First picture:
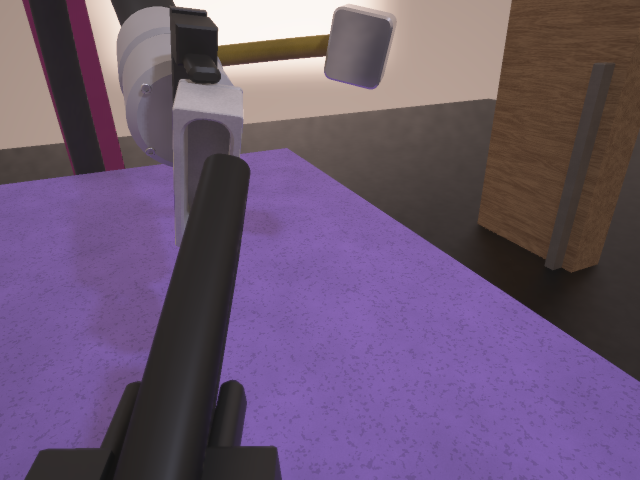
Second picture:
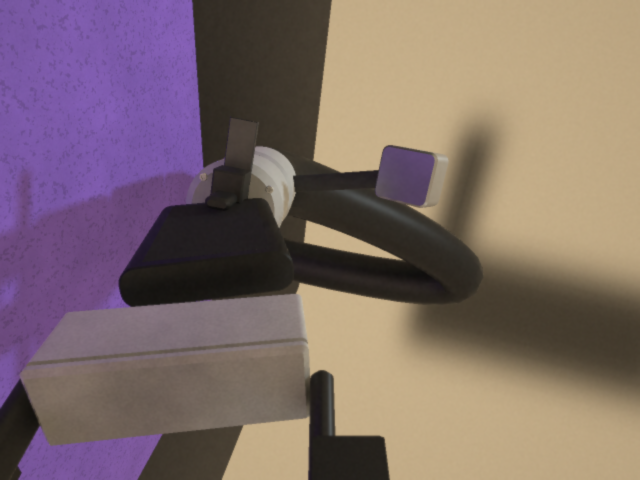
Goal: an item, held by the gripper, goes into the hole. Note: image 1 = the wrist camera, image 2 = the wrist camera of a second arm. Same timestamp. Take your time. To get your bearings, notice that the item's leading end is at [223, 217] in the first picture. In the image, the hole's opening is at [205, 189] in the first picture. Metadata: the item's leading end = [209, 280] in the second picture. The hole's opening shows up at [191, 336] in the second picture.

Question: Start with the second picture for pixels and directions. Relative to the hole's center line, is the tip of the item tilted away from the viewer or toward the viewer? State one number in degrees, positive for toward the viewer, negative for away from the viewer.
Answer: 8

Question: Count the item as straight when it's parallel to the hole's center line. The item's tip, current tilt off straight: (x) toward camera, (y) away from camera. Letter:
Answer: x

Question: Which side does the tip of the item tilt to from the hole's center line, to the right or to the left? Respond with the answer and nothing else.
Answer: Right

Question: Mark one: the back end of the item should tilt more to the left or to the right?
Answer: right

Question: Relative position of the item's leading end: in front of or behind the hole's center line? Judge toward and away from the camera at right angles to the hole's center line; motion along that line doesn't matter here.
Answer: In front

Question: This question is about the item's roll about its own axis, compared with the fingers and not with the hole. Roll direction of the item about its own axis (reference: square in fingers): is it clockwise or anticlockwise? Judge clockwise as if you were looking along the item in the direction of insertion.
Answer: Clockwise

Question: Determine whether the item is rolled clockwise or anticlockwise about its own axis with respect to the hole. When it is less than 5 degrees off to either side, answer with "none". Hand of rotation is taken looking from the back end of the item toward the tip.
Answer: none

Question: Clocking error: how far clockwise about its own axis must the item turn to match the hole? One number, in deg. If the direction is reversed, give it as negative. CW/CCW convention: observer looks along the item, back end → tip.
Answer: 0
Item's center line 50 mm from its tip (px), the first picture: [199, 332]
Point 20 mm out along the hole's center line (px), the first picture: [202, 220]
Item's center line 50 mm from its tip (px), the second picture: [214, 239]
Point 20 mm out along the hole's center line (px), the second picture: [200, 302]
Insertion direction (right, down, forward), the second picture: [0.11, 0.41, -0.90]
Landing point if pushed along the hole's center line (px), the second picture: [200, 315]
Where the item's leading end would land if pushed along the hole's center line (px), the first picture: [224, 183]

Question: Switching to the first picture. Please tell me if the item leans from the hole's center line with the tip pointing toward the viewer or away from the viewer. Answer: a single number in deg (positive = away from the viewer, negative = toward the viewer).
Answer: -6
